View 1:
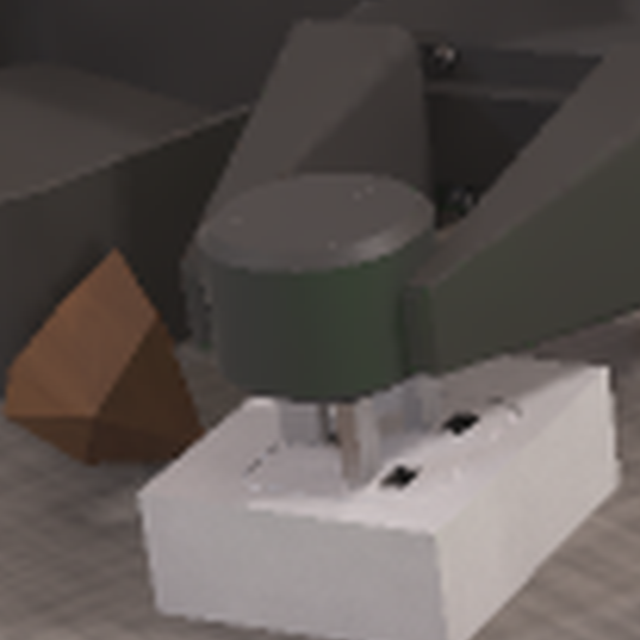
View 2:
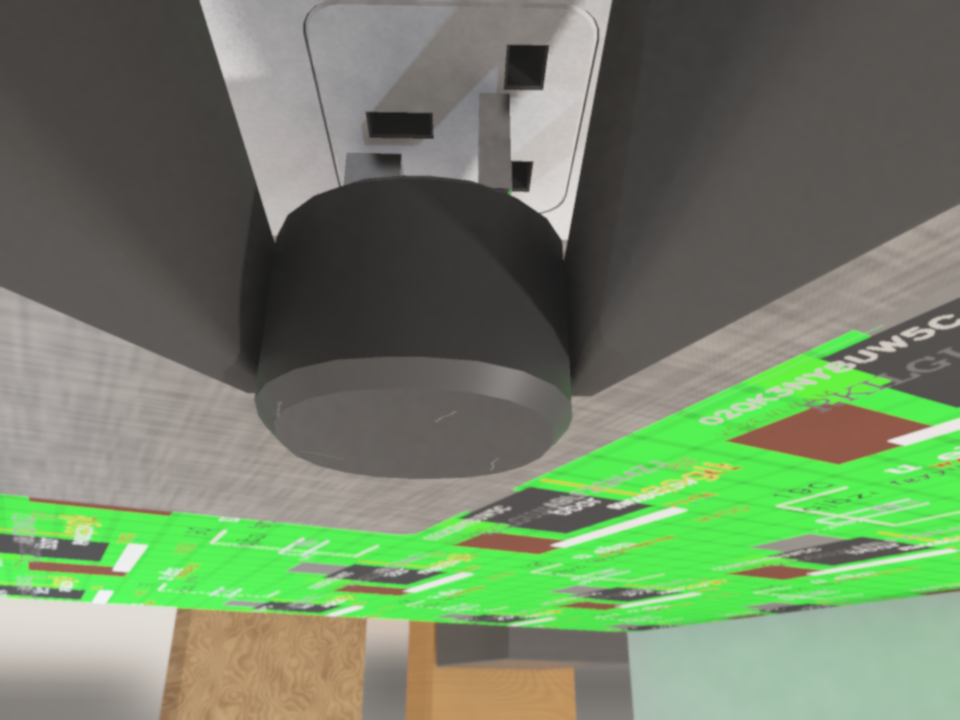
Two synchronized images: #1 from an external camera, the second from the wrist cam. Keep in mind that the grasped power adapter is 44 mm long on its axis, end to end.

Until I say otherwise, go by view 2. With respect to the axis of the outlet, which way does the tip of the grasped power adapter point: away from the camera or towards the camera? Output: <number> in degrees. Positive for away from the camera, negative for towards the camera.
0
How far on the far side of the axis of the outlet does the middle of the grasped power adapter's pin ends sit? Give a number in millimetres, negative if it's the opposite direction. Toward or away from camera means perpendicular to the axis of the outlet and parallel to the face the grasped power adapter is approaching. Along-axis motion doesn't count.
6
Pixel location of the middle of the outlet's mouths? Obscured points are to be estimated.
(453, 126)
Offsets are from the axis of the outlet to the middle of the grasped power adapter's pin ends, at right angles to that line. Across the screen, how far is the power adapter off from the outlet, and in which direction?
4 mm to the left
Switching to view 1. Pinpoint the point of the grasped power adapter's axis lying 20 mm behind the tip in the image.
(331, 340)
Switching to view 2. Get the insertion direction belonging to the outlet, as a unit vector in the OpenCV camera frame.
[0.00, -0.91, 0.42]
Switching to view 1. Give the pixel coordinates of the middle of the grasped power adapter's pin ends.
(345, 446)
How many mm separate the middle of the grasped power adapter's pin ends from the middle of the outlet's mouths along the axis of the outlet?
2 mm
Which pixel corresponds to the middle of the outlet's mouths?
(381, 444)
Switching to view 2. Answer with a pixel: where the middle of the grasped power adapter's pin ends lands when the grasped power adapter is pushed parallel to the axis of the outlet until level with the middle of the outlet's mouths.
(426, 151)
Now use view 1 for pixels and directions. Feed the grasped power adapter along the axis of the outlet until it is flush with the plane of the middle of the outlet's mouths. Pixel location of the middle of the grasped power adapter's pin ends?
(347, 455)
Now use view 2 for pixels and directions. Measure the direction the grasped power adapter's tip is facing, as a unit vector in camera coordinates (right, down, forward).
[0.00, -0.91, 0.42]
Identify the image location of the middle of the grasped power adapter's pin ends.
(426, 160)
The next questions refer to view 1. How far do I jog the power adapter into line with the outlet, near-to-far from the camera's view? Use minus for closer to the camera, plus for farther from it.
+3 mm
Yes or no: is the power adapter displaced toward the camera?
Yes
